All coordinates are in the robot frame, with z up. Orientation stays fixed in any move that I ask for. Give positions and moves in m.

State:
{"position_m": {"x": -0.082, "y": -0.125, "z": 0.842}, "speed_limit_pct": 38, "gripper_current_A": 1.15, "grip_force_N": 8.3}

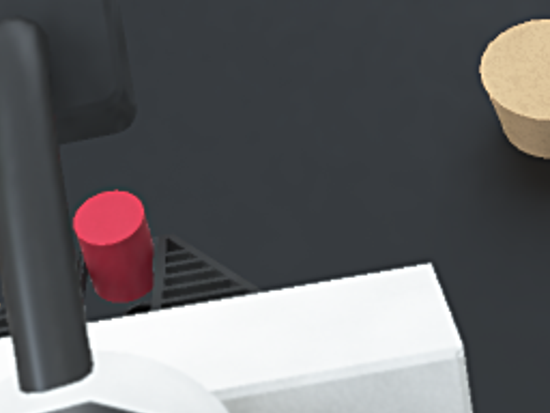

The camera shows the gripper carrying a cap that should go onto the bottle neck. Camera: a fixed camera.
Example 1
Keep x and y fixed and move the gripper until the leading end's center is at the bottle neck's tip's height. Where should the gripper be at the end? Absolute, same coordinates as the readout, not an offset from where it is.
{"x": -0.082, "y": -0.125, "z": 0.830}
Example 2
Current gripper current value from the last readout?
1.15 A
